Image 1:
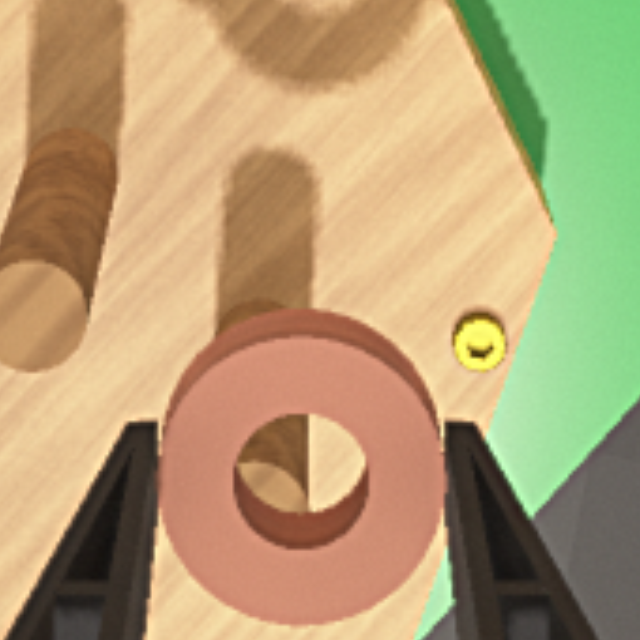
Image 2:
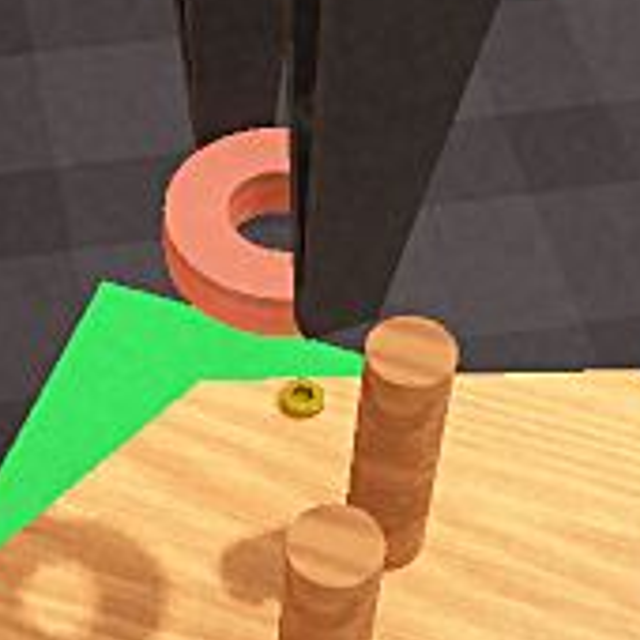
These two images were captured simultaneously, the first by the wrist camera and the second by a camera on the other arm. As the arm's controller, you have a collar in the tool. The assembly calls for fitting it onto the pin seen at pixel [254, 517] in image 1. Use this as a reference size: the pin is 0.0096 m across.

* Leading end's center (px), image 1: [301, 446]
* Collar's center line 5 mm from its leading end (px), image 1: [301, 478]
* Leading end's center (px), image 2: [280, 251]
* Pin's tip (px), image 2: [411, 350]
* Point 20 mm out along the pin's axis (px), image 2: [432, 214]
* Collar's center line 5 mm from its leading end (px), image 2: [283, 214]
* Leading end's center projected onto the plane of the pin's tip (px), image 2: [273, 360]
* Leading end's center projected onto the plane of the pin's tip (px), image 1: [300, 357]
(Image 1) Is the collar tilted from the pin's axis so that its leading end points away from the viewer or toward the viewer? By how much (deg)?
0 degrees
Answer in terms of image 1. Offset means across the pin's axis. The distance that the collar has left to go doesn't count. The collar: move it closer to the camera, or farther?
Farther
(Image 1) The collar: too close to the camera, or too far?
Too close
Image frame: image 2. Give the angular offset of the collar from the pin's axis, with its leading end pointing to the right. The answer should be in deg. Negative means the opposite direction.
0
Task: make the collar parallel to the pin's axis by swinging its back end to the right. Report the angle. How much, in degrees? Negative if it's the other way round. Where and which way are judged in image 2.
0
